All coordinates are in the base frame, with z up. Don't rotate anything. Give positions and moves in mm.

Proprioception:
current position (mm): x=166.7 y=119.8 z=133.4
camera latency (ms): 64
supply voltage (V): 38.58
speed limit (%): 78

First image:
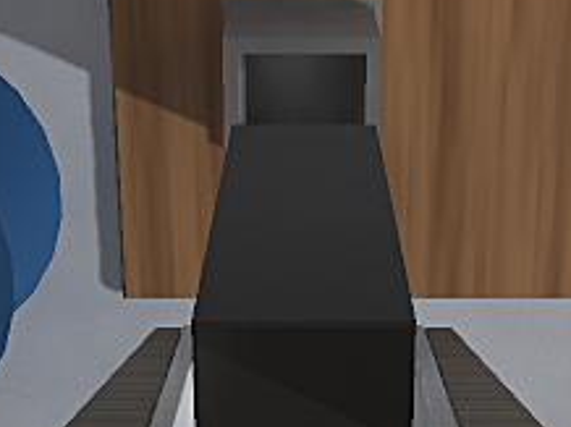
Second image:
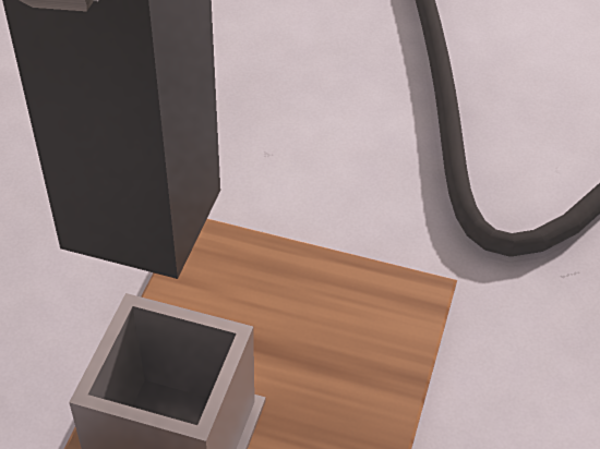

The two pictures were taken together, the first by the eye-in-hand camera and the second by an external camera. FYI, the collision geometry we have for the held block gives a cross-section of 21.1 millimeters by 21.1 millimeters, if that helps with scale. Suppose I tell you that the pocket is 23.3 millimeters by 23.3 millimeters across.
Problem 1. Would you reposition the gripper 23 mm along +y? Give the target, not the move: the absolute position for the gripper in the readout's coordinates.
x=166.7 y=142.8 z=133.4
